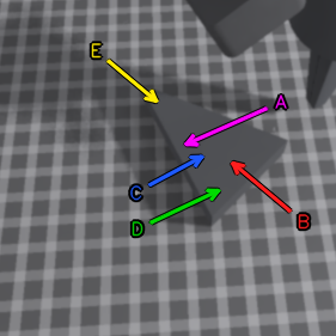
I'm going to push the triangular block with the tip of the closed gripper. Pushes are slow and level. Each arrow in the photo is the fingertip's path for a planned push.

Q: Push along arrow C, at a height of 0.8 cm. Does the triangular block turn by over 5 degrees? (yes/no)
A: no
